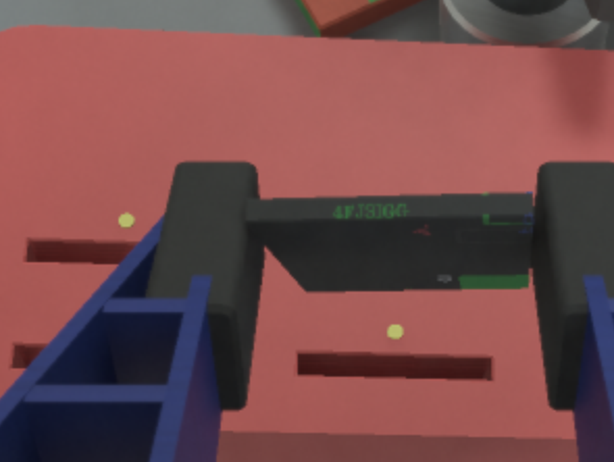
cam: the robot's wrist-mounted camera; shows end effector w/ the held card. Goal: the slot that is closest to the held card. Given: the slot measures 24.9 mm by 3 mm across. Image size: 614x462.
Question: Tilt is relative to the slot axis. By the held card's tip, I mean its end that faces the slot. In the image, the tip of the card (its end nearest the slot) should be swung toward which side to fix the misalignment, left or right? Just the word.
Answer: left

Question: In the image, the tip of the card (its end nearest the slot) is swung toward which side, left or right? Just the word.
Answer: right

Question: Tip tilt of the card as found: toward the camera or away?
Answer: As found, the tip is tilted 14° away from the camera.
